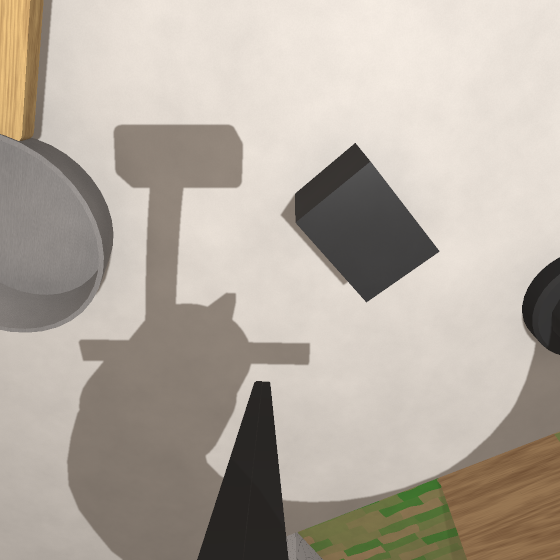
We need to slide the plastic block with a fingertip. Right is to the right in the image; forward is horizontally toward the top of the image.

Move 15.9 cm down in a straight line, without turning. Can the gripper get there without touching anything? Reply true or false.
true
